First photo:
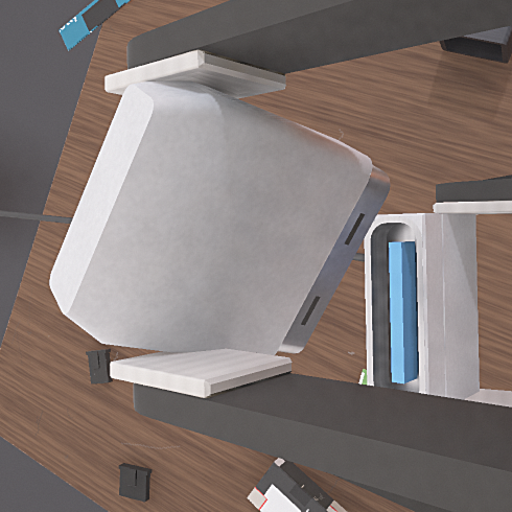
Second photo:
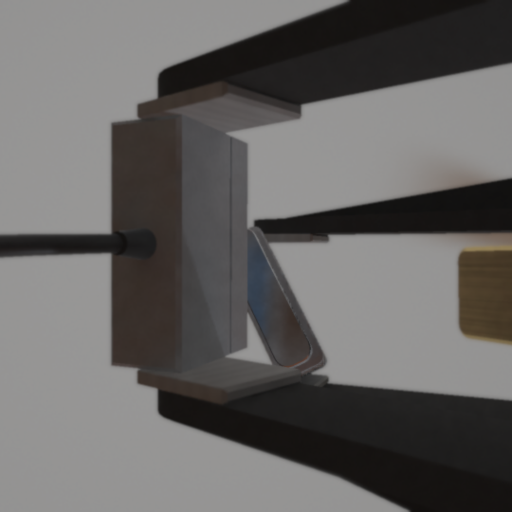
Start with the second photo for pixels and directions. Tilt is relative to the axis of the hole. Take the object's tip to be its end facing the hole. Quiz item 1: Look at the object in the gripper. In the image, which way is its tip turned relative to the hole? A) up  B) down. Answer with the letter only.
A
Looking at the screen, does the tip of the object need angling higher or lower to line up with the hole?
Lower
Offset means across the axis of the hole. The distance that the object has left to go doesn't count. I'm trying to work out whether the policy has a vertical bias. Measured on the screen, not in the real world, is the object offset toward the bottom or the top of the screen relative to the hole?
Bottom
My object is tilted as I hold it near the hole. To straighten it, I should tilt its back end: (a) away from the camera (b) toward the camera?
b
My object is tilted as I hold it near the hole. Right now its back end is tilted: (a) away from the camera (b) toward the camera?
a
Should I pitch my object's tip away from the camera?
Yes.
